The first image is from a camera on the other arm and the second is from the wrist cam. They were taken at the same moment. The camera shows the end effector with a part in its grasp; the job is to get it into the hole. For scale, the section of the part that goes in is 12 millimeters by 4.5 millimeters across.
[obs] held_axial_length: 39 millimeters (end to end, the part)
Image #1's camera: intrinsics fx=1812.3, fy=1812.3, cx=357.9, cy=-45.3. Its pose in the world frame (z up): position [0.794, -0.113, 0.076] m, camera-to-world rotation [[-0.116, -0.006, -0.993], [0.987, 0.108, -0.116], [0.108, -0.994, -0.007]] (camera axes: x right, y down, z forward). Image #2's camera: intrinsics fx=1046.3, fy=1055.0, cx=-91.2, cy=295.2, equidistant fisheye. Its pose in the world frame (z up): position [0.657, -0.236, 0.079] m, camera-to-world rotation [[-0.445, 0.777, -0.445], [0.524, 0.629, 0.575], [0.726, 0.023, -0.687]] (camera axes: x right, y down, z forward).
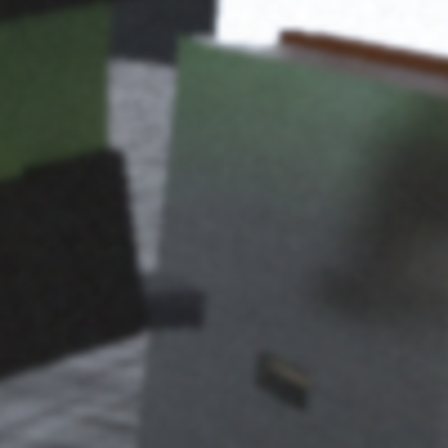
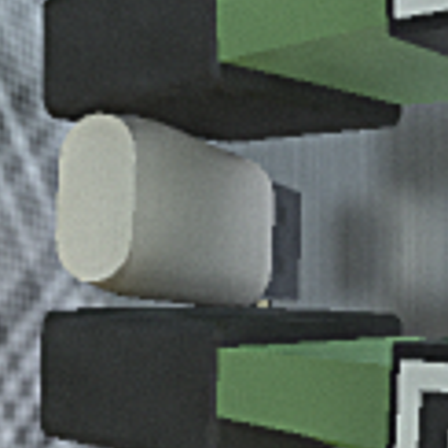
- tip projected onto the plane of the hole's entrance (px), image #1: (264,297)
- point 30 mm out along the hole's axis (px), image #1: (45,391)
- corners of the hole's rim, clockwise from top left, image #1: (258,347), (310,373), (306,414), (253,386)
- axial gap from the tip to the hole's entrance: 11 mm
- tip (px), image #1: (185,299)
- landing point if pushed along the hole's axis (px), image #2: (316,249)

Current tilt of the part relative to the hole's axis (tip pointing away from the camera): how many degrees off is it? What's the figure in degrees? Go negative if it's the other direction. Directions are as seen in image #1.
-4

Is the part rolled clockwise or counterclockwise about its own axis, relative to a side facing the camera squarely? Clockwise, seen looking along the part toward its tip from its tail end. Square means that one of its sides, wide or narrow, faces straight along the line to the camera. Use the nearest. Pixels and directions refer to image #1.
clockwise
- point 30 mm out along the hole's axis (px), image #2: (129,301)

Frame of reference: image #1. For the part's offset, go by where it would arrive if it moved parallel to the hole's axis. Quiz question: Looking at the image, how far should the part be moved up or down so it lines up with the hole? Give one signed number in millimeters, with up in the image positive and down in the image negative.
-10 mm

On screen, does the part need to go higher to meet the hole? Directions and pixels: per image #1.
No

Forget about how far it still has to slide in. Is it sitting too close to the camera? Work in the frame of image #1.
No
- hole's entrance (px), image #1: (281,380)
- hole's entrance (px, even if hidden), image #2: (253,297)
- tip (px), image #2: (283,246)

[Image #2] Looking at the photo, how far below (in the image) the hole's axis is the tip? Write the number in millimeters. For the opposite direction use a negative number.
-6

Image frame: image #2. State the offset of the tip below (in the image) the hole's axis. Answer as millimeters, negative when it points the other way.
-6
